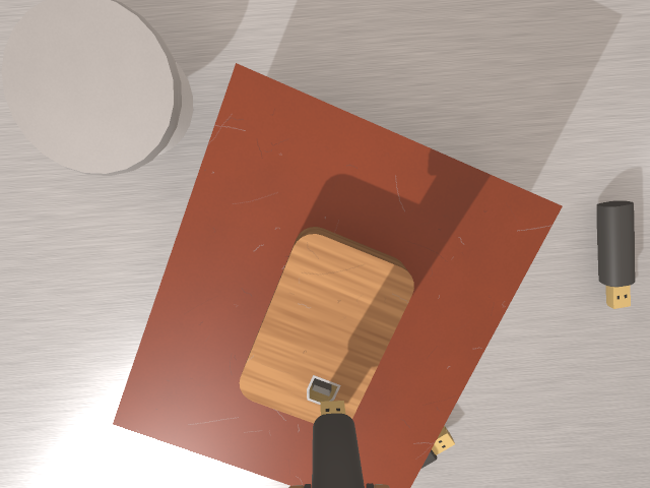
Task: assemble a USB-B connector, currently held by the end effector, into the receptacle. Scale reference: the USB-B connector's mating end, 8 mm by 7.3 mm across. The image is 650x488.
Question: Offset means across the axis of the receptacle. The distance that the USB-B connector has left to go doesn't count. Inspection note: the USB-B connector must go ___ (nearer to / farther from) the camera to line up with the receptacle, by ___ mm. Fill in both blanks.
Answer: Nearer to, 5 mm

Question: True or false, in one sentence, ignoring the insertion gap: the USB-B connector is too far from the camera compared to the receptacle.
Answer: True, it is too far from the camera.

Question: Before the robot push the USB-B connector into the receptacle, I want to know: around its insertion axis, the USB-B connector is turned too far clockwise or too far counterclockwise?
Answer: Too far counterclockwise

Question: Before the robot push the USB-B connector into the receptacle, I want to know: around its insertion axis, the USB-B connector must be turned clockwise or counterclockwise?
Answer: Clockwise

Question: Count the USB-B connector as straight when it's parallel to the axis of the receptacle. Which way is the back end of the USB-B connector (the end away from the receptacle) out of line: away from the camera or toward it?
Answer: Toward it

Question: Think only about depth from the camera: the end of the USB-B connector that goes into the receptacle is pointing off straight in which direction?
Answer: Away from the camera

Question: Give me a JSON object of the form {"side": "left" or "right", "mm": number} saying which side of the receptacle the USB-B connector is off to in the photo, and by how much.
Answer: {"side": "right", "mm": 4}
